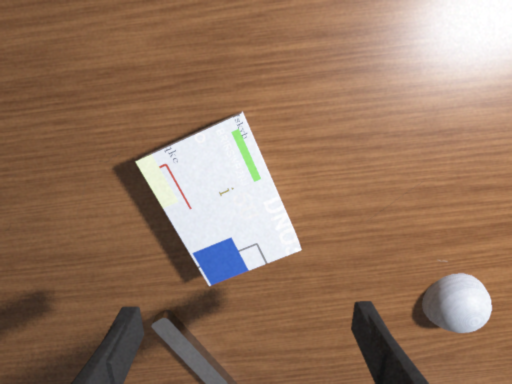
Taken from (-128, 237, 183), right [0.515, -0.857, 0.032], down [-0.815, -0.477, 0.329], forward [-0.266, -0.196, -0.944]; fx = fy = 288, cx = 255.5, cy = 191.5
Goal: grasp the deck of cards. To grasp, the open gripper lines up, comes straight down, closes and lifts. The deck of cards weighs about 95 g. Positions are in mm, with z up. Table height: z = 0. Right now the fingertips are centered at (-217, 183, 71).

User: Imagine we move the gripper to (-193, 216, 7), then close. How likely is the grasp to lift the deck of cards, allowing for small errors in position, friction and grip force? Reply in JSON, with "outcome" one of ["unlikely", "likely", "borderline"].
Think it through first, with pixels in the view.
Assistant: Open fingertips: (144, 200) and (301, 198)
Their height above the table: 7 mm
Way in: clear.
The fingers overlap it by 12 mm from their tips.
Width at the pads: 79 mm
Once gripped, the pads press on it about 25° from head-on.
Weight: about 95 g
Center of mass: (224, 203), 2 mm horizontally from the middle of where it's gripped
The pads can hold that.
Answer: {"outcome": "likely"}
